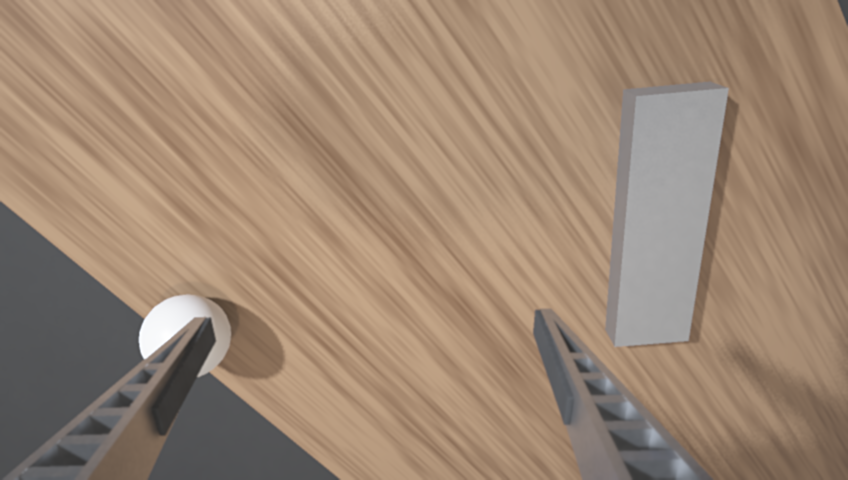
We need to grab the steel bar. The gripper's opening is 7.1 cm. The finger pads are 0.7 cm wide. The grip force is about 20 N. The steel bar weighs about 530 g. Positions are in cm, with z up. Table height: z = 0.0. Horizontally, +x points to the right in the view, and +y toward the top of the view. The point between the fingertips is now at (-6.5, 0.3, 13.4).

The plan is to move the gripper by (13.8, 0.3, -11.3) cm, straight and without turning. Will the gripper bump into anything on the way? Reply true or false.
false

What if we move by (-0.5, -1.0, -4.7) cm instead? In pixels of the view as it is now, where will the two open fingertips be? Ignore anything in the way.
(253, 267) and (482, 261)

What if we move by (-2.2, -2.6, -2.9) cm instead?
(186, 343) and (430, 337)

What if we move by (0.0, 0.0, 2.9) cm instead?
(159, 426) and (567, 415)
